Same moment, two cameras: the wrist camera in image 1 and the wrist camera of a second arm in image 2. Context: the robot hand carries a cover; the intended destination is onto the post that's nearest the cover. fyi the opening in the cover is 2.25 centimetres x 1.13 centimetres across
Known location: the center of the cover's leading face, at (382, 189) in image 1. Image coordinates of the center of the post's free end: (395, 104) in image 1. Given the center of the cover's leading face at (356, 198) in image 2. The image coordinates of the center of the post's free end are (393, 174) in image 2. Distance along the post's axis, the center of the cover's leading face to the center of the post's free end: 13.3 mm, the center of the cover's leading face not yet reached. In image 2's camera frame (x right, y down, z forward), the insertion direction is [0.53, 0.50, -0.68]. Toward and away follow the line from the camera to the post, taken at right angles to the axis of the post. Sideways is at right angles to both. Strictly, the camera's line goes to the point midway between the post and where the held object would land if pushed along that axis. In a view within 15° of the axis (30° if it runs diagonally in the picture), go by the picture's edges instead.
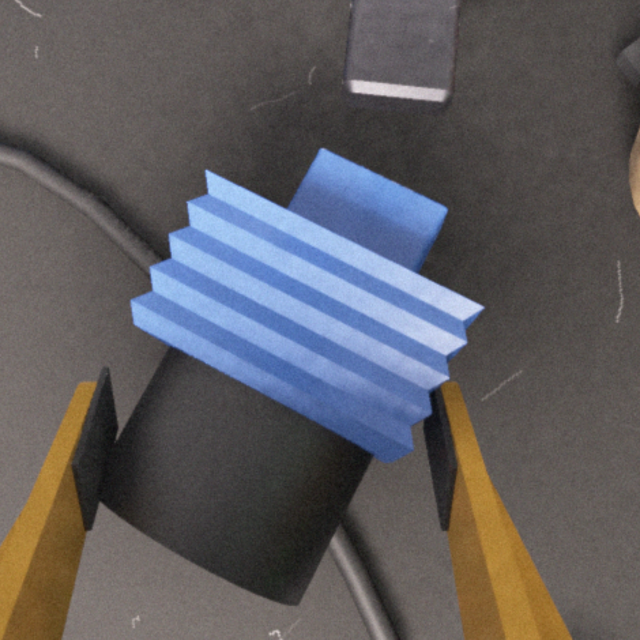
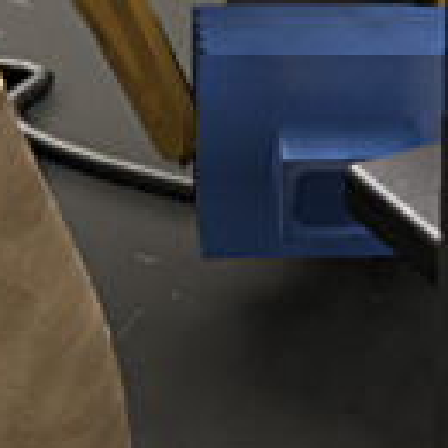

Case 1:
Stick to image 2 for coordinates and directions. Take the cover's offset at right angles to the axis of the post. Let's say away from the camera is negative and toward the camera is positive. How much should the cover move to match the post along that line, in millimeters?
+8.0 mm
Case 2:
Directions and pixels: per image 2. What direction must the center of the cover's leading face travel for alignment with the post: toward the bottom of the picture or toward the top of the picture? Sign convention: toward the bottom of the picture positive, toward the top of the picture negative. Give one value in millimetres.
-7.3
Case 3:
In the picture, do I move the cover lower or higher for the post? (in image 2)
Move it higher in the picture.
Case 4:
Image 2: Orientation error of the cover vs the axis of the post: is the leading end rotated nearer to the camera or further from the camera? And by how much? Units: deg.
17° nearer
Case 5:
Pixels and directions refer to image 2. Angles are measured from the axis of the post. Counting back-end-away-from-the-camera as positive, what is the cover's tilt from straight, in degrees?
17 degrees
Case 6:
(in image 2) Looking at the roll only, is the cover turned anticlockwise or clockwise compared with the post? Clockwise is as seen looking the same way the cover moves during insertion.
Anticlockwise
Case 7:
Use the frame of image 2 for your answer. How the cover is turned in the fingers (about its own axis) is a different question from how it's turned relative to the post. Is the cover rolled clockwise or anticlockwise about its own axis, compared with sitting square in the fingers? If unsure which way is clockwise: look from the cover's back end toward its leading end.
Anticlockwise
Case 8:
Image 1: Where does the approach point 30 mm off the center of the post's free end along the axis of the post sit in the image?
(381, 257)
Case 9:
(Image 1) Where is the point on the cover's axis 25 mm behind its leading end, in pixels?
(323, 300)
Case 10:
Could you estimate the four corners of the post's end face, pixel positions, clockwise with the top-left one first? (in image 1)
(349, 91), (445, 101), (439, 116), (347, 106)
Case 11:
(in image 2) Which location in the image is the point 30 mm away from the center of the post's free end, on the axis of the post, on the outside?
(309, 108)
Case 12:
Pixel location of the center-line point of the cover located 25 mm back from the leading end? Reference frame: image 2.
(338, 141)
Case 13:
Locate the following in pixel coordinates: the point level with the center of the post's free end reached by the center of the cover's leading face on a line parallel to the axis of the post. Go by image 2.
(394, 230)
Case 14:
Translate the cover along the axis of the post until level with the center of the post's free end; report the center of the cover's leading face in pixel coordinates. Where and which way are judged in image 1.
(388, 127)
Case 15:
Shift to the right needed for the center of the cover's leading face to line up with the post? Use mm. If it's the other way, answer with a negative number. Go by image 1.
1.0
